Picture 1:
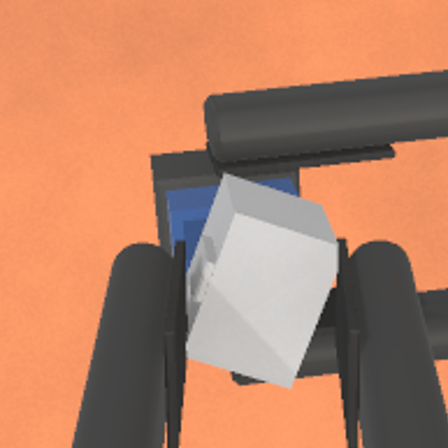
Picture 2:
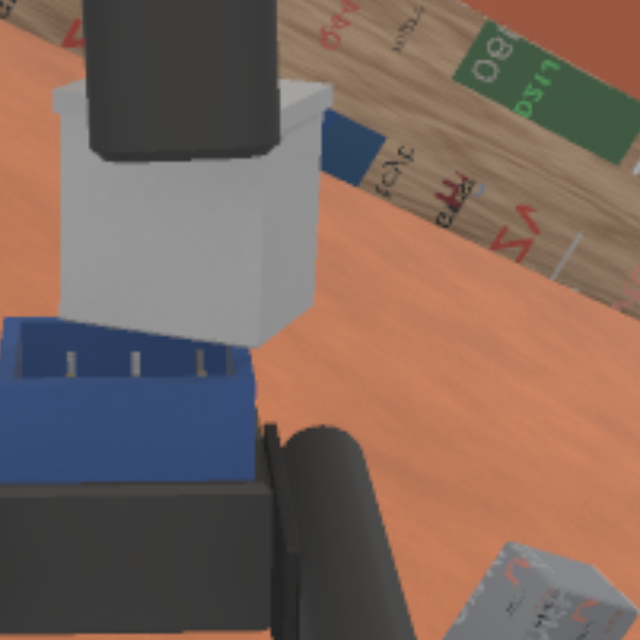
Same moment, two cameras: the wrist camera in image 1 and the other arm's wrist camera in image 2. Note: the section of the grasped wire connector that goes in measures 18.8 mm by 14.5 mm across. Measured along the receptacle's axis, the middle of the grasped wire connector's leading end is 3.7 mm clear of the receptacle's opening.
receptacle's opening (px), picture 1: (240, 279)
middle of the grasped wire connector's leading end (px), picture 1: (250, 249)
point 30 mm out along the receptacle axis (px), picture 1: (267, 367)
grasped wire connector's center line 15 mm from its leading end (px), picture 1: (259, 286)
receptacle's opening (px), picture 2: (124, 347)
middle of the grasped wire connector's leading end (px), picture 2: (188, 314)
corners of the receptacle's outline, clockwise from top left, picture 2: (20, 322), (226, 320), (235, 375), (13, 378)
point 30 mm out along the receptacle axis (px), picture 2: (120, 23)
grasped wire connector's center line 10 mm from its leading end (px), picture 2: (191, 207)
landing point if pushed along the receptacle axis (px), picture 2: (188, 352)
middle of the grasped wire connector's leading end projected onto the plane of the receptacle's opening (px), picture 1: (247, 240)

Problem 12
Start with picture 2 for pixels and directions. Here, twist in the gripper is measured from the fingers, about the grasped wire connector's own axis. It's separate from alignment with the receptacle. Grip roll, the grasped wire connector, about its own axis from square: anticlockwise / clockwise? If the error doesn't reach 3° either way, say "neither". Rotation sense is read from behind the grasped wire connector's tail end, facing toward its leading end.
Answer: clockwise

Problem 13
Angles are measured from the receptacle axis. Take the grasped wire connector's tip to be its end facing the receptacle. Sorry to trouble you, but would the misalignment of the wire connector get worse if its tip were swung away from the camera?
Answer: No

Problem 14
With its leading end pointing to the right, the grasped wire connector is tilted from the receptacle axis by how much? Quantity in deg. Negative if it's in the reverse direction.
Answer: -2

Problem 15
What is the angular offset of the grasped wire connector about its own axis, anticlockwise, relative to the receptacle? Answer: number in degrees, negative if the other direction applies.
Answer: -24

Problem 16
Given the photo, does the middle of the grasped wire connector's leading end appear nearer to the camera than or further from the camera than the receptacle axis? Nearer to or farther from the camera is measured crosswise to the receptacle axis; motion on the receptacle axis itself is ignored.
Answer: nearer

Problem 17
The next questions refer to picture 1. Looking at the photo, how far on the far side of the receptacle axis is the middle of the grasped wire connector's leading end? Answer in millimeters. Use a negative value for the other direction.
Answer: -5

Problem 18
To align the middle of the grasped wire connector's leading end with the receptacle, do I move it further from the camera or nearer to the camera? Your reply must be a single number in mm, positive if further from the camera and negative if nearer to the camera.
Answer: 5
